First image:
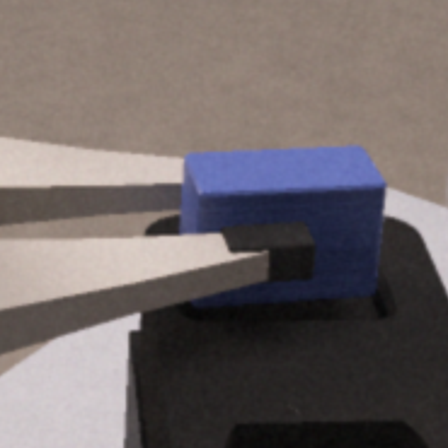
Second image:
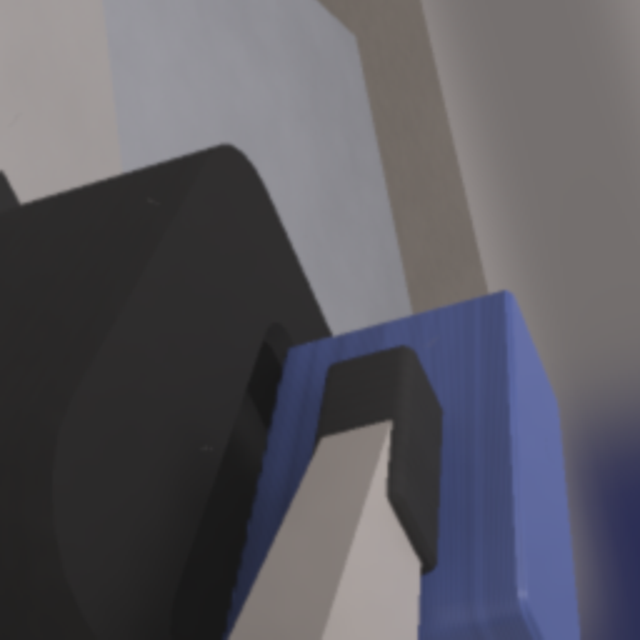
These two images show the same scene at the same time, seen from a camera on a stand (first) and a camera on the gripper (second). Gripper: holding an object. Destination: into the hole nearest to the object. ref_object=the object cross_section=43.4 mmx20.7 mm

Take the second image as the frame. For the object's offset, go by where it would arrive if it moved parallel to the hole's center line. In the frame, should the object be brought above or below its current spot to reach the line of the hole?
Above
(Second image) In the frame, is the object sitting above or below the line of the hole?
Below
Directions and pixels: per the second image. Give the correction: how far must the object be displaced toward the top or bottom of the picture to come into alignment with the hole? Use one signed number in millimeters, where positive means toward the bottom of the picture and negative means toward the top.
-1.3 mm
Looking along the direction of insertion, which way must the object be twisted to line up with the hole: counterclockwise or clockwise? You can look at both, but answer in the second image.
clockwise
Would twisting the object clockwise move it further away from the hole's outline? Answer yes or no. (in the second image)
No
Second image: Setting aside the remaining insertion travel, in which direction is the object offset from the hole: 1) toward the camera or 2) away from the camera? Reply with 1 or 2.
1
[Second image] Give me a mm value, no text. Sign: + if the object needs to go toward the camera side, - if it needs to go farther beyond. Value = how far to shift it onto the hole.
-1.5
